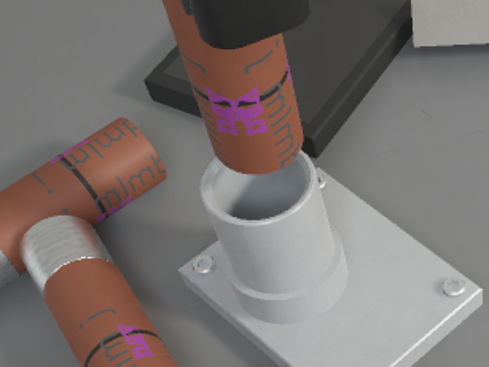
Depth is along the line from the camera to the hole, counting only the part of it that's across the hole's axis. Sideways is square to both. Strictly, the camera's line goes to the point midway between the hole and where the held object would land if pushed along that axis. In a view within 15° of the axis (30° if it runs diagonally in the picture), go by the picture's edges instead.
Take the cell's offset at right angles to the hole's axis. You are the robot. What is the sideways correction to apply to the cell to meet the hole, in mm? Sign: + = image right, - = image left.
-3.0 mm
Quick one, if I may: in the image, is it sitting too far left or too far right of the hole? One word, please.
right
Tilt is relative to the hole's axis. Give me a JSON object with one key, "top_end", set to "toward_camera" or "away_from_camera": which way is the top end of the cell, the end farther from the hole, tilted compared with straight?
{"top_end": "toward_camera"}
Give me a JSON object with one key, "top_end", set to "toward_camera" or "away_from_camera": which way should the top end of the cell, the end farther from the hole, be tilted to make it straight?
{"top_end": "away_from_camera"}
